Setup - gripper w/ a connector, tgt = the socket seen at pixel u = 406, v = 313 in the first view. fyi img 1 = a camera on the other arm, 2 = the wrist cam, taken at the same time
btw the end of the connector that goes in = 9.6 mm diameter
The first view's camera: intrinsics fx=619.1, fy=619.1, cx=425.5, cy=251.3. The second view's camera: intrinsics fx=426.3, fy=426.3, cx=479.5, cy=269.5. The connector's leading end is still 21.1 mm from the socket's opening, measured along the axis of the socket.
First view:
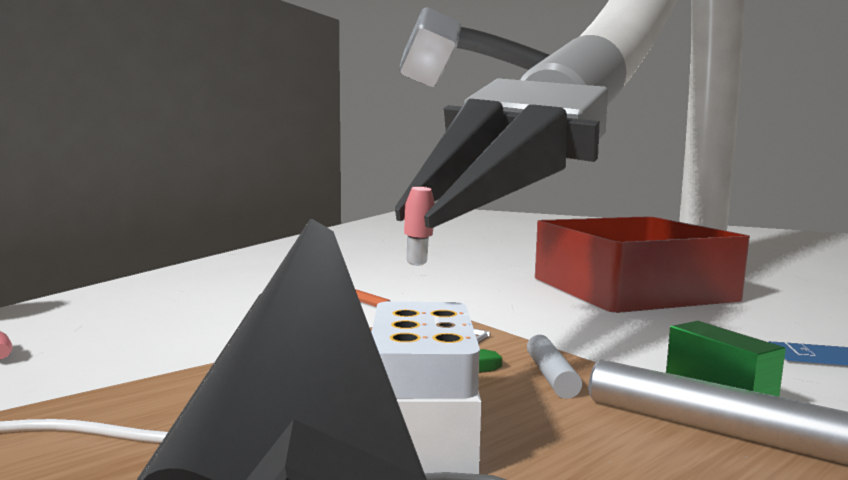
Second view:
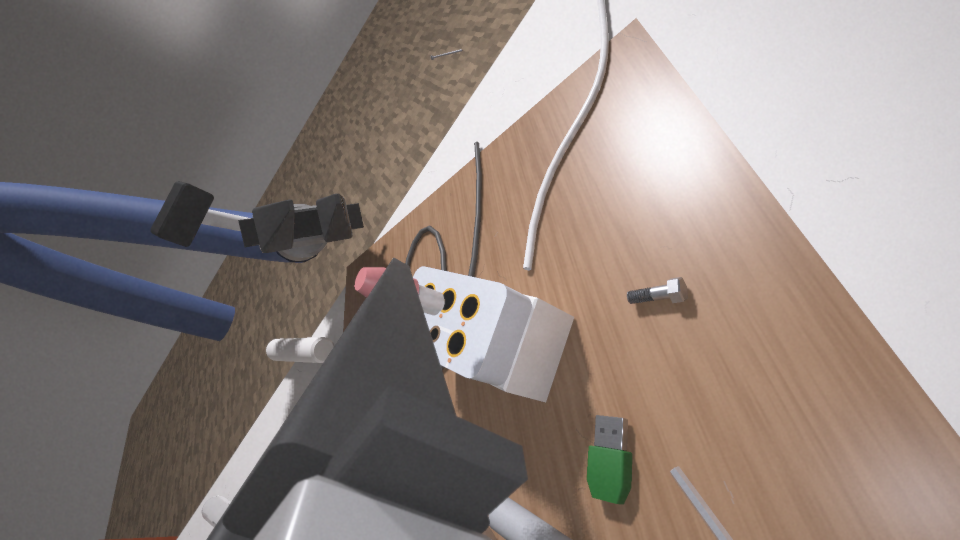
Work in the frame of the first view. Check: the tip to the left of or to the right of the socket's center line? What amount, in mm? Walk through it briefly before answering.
Tip at (416, 263), socket at (406, 313)
Gap along the axis ≈ 21.1 mm
Pushed straight in, it lands at (415, 309)
Its miss has a component of 9.6 px to the right
Scale that way ≈ 2.22 px/mm
Offset = 9.6 / 2.22 = 4.3 mm
Answer: 4.3 mm right
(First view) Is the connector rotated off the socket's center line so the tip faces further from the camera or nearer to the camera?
Further
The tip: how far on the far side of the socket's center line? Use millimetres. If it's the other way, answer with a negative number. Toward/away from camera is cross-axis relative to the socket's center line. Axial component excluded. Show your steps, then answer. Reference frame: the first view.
The first view: tip at (416, 263), socket at (406, 313)
The second view: tip at (439, 304), socket at (469, 307)
Let g be the gap along the axis, d the offset away from the first view's camera, and s the offset to the right in the first view
s ≈ 4.3 mm
In the first view it looks 22.2 mm out along the axis: 0.96 g + 0.28 d = 22.2
In the second view it looks 11.3 mm out along the axis: 0.76 g - 0.65 d - 0.05 s = 11.3
Solving: g = 21.1 mm, d = 7.0 mm
Answer: 7.0
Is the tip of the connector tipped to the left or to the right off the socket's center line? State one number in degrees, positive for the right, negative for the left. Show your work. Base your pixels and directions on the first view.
Tip at (416, 263)
30 mm back along its center line: (420, 197)
If it were straight, that would be at (417, 196)
The difference has a component of 3.7 px to the right
At about 2.28 px/mm, that's 3.7 / 2.28 = 1.6 mm
Its back end leans asin(1.6 / 30) = 3° that way, so its tip points to the left
Answer: -3
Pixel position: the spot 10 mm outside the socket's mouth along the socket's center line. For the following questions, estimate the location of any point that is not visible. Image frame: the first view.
(406, 291)
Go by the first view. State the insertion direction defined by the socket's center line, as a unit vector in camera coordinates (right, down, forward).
[-0.02, 0.98, 0.19]
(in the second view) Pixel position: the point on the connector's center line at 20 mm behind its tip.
(395, 290)
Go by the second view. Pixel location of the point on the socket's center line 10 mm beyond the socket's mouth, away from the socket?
(453, 300)
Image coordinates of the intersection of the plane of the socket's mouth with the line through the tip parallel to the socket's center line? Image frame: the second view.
(476, 319)
